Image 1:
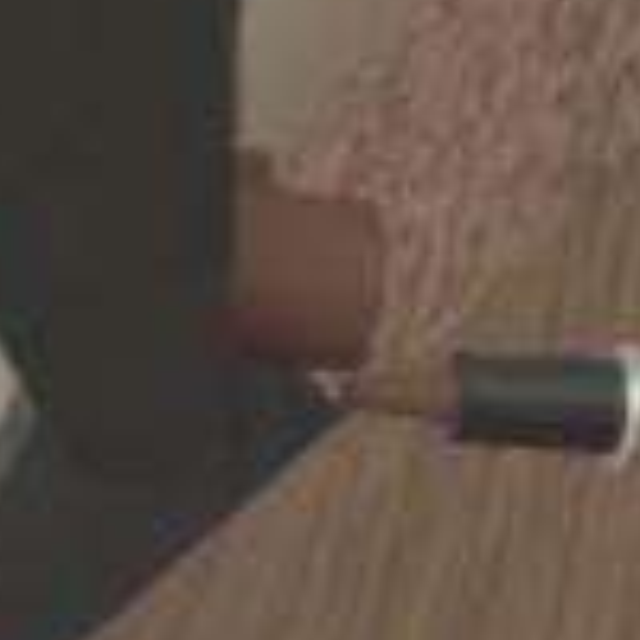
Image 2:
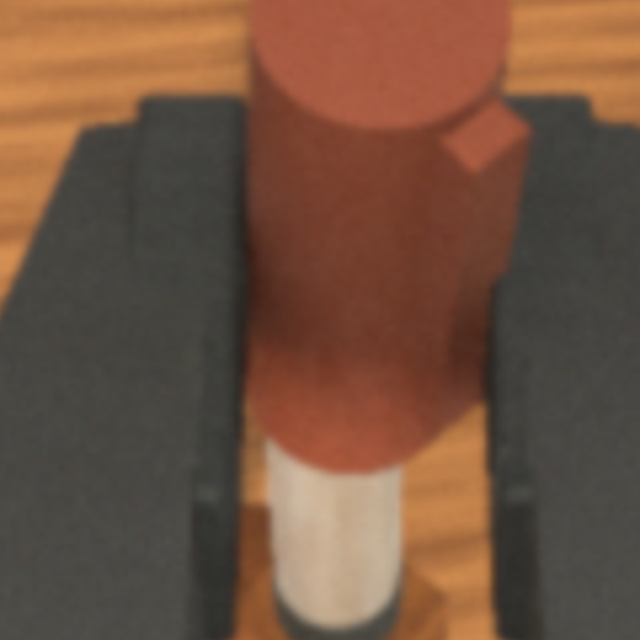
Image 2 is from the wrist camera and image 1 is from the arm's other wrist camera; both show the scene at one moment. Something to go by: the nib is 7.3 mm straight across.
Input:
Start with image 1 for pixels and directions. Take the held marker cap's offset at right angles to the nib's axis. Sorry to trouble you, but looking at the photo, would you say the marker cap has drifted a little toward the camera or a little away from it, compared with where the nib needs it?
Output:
toward

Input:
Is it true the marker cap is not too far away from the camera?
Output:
Yes

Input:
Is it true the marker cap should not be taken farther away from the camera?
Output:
No

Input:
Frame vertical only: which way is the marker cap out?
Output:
Toward the top

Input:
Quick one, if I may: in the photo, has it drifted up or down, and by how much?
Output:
Up, 7 mm

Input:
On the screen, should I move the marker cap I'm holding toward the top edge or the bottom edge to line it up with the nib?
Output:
bottom
